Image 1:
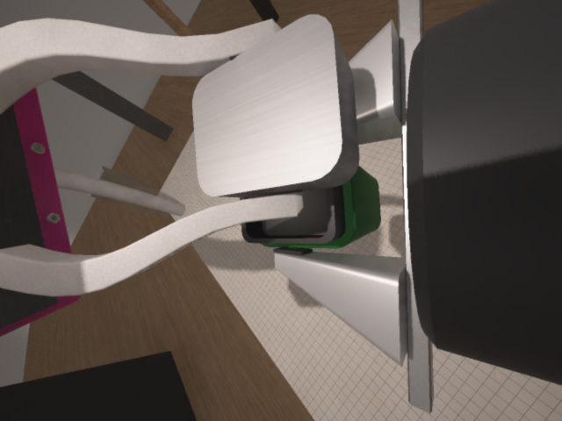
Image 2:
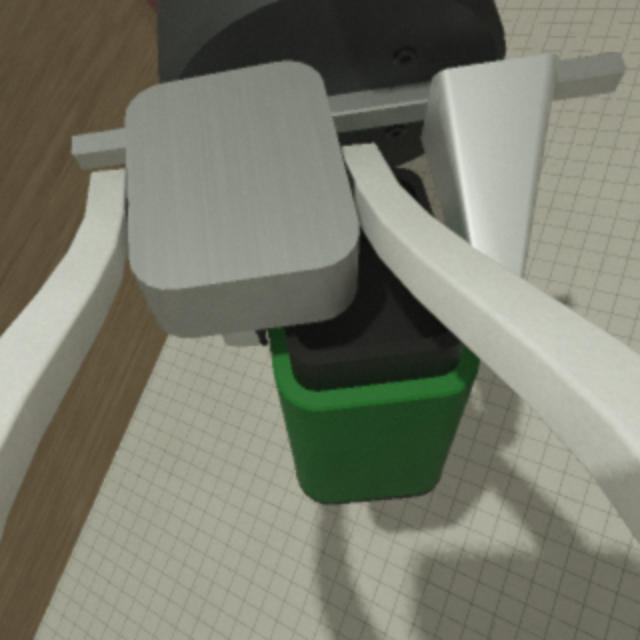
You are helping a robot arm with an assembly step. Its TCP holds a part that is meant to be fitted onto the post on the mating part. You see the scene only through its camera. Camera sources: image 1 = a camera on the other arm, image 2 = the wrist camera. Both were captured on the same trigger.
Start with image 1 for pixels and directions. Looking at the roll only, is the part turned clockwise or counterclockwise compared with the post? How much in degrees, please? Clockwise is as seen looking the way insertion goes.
0°

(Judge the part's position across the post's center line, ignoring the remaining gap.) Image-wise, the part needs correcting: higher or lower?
Lower

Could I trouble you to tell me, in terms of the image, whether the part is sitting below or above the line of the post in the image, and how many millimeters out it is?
Above, 22.9 mm

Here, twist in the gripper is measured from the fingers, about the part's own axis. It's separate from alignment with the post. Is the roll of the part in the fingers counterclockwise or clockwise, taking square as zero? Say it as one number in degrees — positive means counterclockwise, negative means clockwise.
0
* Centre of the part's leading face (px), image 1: (285, 137)
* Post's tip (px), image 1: (280, 201)
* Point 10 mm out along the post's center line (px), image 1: (266, 201)
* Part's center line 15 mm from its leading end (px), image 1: (259, 124)
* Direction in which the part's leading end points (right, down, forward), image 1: [0.53, -0.03, 0.85]
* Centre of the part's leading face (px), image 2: (242, 223)
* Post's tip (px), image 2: (358, 259)
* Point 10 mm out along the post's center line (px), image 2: (358, 231)
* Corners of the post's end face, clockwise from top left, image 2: (262, 190), (417, 163), (475, 344), (290, 368)
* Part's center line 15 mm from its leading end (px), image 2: (233, 178)
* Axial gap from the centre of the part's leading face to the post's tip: 7.5 mm
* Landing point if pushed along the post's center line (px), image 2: (246, 243)
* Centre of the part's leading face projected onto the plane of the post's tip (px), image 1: (294, 143)
